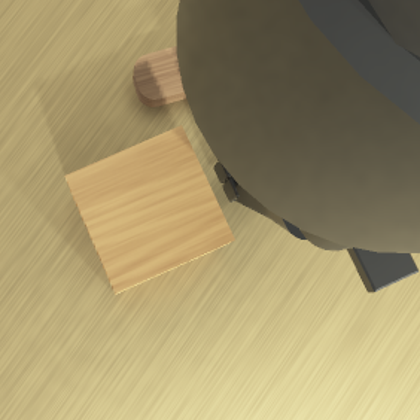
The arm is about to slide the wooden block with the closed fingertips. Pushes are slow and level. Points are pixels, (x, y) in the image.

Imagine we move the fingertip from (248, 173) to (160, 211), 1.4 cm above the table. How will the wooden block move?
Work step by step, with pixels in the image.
In the image, it goes mostly left.
The center of mass is at (146, 215).
The push's line passes through the center of mass.
Pushing left, through the center of mass, slides it with almost no turn.
Answer: It slides along with almost no turn.
